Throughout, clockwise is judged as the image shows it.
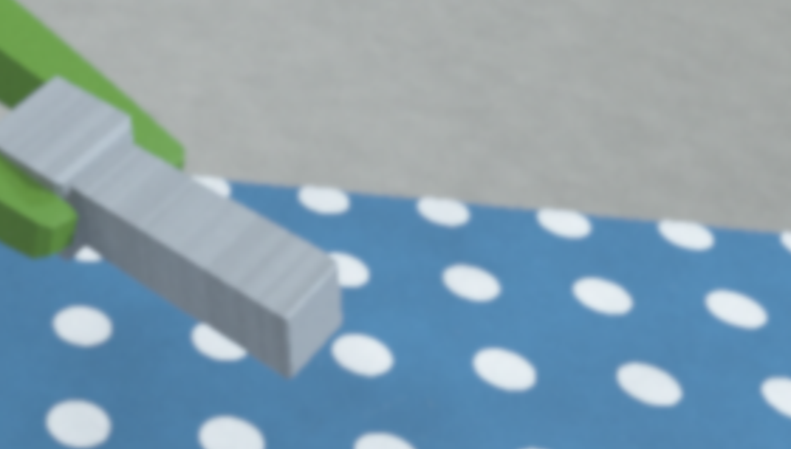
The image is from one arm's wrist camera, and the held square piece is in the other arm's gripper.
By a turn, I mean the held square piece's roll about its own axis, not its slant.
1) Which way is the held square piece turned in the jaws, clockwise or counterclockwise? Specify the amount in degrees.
Counterclockwise, 17 degrees
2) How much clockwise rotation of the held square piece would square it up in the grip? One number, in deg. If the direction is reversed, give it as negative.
+17
